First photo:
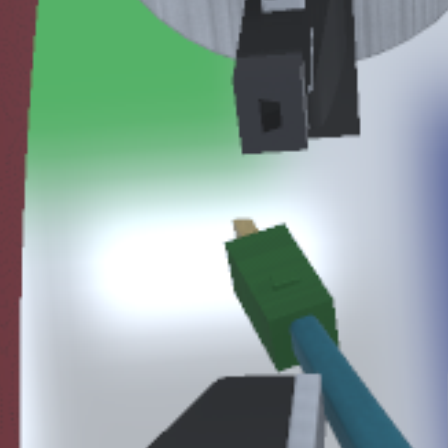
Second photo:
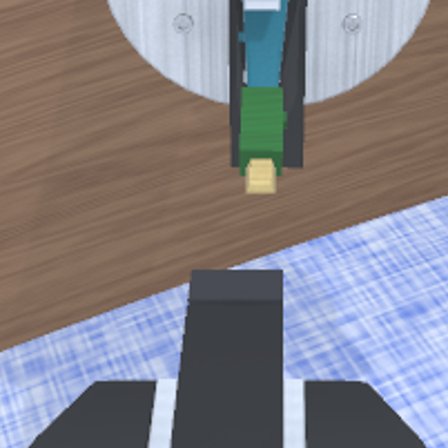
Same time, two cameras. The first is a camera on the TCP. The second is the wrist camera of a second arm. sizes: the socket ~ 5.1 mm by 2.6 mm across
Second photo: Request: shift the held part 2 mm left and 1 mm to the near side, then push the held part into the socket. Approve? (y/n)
No. Swing the held part's back end 22° to the far side, pivoting on its tip. Then make that move, and push it straight in.
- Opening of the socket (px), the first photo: (270, 115)
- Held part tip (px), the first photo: (243, 232)
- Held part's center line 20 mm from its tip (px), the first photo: (312, 348)
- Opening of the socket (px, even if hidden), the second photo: (237, 296)
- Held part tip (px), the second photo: (260, 189)
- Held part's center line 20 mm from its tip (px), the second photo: (262, 92)
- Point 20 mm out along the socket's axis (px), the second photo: (243, 208)
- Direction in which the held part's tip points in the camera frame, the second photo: [0.01, 0.92, -0.40]
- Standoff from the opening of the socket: 28 mm
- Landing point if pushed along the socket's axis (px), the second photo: (256, 305)
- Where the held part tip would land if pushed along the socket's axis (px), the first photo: (257, 100)
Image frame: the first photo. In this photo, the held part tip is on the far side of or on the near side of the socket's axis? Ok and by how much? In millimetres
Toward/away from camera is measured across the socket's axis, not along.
2 mm to the near side
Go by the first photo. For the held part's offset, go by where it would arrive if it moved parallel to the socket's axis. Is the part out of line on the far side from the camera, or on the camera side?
On the camera side, 2 mm.
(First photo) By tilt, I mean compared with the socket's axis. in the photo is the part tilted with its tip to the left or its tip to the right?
left
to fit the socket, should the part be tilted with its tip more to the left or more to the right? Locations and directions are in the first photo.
right
